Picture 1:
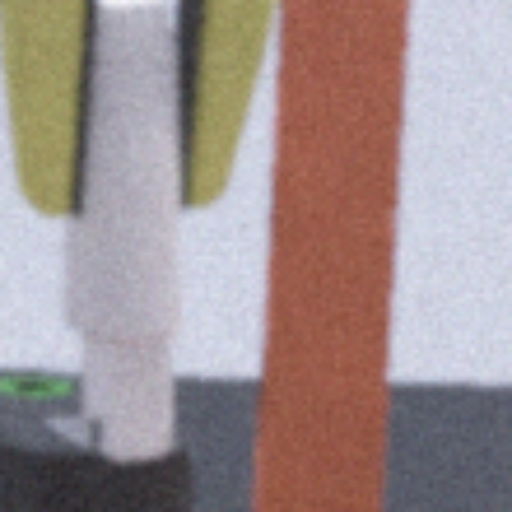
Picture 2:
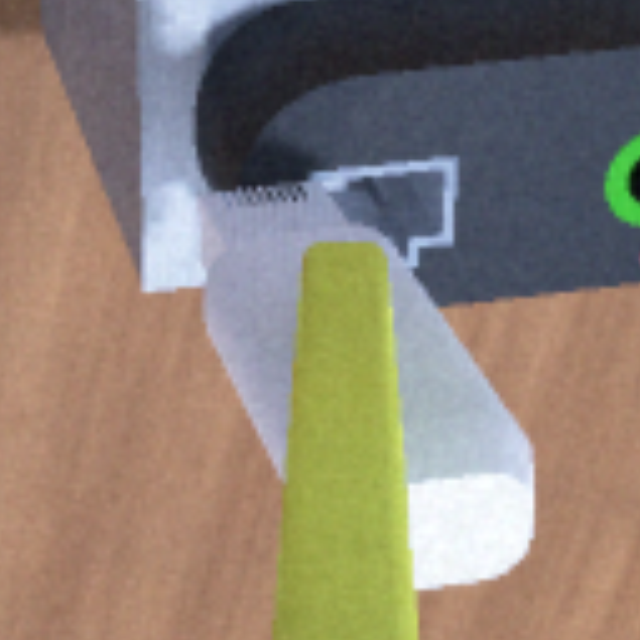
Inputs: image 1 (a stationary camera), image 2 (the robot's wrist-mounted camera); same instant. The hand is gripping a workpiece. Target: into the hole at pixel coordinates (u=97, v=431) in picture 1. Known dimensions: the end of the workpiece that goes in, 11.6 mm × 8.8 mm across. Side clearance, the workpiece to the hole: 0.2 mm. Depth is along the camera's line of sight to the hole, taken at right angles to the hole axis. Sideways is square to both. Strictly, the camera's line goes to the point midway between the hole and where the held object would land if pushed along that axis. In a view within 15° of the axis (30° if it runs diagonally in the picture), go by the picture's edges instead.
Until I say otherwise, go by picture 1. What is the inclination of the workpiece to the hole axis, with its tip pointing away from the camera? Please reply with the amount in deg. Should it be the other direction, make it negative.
+0.3

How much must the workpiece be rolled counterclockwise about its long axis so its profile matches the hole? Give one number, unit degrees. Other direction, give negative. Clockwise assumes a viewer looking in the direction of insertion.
-0.1

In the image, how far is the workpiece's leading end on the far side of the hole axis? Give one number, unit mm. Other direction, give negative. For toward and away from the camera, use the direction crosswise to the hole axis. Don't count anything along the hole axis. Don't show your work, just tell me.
-11.5

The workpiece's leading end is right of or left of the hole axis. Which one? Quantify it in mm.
Right, 3.4 mm

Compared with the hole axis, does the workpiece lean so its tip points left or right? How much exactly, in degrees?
Right, 3.2°

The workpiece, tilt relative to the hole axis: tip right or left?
Right
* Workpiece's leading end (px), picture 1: (123, 448)
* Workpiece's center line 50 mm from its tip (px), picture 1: (117, 47)
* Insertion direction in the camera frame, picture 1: [-0.06, 0.96, 0.26]
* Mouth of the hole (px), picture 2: (382, 208)
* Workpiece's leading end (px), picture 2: (258, 219)
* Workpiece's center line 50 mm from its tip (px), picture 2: (420, 491)
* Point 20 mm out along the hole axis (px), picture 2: (444, 313)
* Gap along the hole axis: 0.4 mm
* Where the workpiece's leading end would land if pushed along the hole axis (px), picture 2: (257, 217)
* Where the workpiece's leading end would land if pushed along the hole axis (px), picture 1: (123, 452)
